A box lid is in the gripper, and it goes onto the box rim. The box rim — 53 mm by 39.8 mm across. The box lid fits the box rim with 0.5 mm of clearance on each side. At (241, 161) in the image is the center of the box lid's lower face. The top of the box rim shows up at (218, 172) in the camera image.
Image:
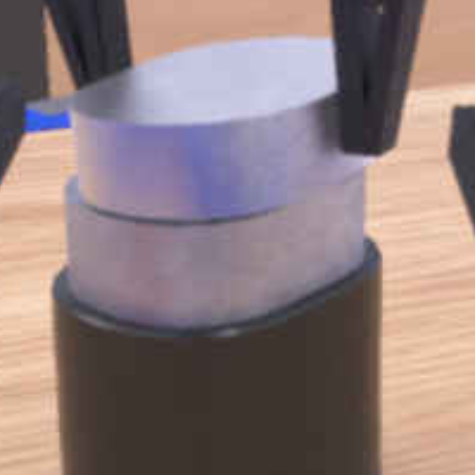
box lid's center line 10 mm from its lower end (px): (236, 103)
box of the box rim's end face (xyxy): [63, 128, 363, 225]
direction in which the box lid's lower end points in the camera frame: [0.08, 0.96, 0.25]
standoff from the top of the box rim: 2.8 mm
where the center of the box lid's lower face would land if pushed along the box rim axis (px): (242, 178)
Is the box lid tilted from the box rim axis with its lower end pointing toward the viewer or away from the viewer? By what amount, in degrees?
toward, 1°
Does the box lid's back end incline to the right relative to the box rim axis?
no
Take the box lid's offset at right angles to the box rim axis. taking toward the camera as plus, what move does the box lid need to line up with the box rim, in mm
-3.4 mm
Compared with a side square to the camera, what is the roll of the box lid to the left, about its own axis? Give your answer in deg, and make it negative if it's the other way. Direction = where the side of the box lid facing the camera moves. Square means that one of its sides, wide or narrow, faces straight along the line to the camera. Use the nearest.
34
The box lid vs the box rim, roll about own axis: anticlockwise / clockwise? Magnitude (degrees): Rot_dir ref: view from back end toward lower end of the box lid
anticlockwise, 9°
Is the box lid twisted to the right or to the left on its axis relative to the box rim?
right
